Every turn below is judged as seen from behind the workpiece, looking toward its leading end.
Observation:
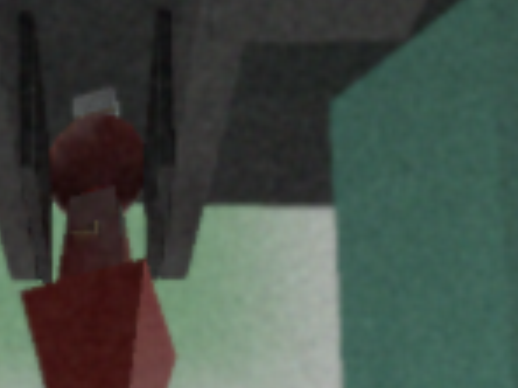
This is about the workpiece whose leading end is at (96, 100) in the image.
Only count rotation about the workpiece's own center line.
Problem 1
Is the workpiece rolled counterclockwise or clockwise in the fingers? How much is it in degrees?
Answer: Counterclockwise, 16 degrees
